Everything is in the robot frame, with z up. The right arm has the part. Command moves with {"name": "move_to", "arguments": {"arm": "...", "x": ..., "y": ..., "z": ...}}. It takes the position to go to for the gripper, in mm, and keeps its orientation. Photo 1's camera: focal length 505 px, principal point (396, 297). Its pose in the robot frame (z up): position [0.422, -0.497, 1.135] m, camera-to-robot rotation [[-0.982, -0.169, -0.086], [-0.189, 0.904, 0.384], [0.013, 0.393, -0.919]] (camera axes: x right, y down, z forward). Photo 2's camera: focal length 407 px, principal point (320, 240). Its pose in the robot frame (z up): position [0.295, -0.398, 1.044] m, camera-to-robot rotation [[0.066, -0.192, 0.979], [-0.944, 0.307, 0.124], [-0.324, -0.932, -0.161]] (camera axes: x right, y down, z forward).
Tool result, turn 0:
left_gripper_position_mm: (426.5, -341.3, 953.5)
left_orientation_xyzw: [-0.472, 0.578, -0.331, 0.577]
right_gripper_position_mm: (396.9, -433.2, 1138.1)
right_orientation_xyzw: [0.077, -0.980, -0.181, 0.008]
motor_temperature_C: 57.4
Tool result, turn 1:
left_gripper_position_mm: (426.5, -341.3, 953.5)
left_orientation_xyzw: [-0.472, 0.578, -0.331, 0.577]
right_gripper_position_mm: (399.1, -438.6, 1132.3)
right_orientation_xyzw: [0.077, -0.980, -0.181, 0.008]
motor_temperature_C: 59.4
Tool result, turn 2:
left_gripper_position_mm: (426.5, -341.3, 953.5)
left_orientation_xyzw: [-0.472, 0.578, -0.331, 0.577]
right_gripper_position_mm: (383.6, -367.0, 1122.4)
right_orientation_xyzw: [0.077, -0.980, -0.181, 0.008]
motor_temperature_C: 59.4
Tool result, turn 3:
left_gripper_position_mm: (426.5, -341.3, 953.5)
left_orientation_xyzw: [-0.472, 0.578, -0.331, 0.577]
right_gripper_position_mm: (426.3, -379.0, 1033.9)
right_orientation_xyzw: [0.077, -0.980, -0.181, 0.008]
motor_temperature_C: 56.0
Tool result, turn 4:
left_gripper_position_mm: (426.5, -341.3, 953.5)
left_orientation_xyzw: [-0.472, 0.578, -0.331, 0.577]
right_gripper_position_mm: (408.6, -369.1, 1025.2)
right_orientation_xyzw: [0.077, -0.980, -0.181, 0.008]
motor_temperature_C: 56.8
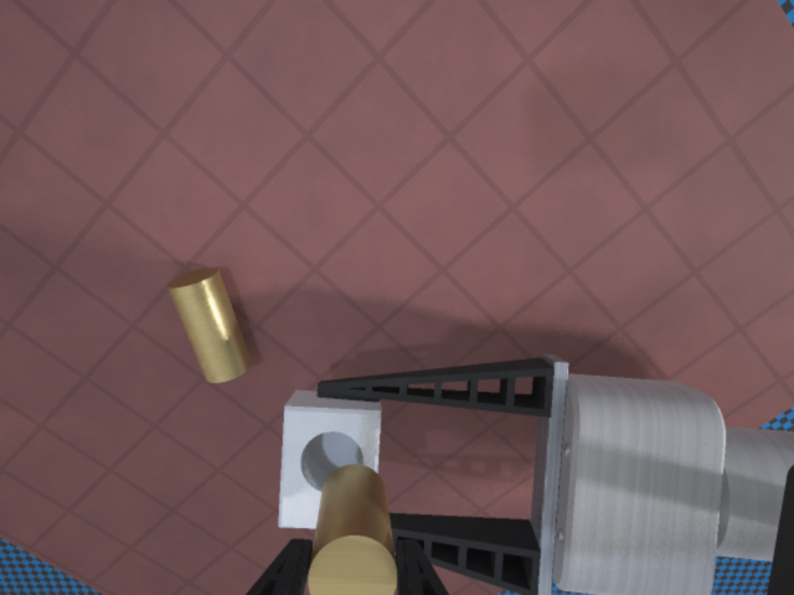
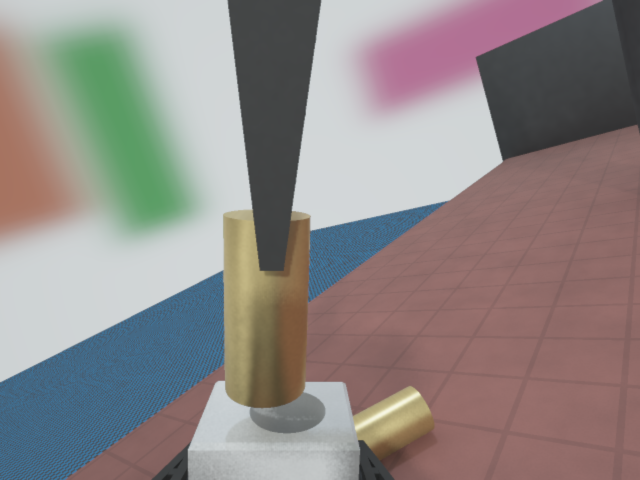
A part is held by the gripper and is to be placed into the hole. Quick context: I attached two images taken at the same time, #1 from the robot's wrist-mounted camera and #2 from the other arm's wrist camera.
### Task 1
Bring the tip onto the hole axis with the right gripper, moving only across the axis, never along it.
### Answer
{"name": "move_to", "arguments": {"arm": "right", "x": 419.2, "y": -374.2, "z": 1022.8}}
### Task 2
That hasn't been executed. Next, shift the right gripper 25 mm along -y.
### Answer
{"name": "move_to", "arguments": {"arm": "right", "x": 408.6, "y": -394.1, "z": 1025.2}}
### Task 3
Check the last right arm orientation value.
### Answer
[0.077, -0.980, -0.181, 0.008]
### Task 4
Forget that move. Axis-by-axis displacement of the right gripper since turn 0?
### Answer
(11.7, 64.1, -112.9)
